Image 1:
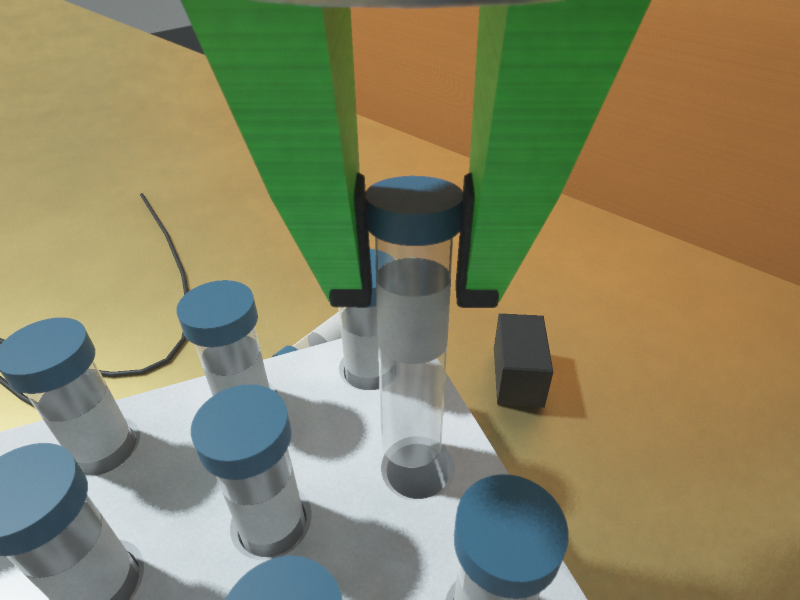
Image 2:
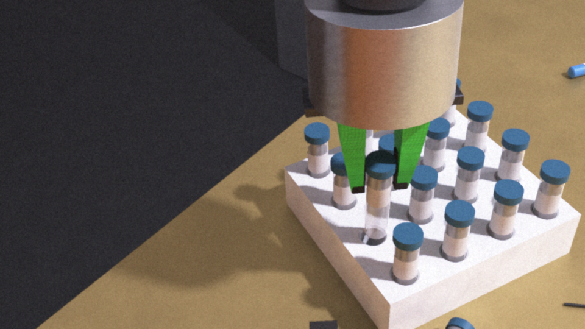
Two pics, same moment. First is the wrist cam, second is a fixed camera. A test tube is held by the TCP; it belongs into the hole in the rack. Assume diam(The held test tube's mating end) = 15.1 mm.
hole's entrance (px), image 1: [417, 467]
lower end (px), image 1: [411, 446]
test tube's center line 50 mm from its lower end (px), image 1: [413, 276]
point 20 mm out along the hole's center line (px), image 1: [418, 418]
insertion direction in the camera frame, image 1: [0.00, 0.77, 0.64]
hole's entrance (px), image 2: [372, 235]
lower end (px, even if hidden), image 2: [375, 230]
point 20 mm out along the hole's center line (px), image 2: [373, 214]
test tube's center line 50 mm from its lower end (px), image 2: [379, 181]
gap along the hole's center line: 6 mm
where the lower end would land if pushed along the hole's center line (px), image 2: [375, 237]
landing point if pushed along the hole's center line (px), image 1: [411, 460]
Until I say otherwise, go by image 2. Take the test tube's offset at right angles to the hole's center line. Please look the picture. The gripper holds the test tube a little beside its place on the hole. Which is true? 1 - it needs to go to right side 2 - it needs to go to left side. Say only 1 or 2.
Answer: 2
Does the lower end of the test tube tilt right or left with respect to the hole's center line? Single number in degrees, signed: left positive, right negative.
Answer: +1
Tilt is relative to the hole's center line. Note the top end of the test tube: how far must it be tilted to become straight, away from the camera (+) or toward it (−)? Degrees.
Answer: 6°
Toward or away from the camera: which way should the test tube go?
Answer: Away from the camera
